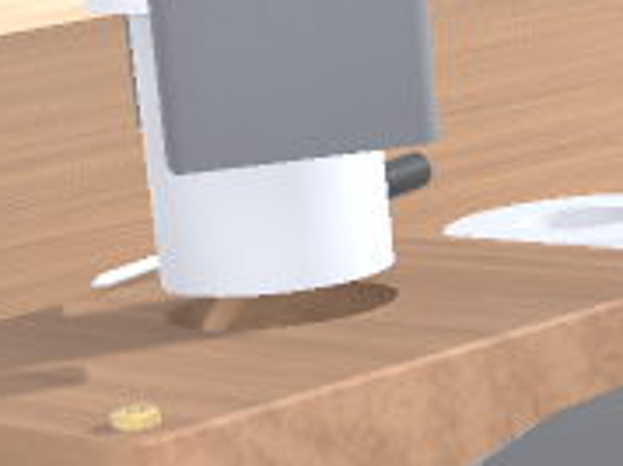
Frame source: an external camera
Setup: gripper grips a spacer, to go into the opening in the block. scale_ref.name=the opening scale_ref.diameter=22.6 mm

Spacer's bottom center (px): (277, 272)
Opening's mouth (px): (281, 304)
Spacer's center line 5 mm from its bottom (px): (271, 219)
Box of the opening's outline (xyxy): [164, 280, 397, 330]
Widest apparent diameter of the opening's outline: 235 px
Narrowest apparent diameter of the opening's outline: 43 px
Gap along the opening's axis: 3 mm
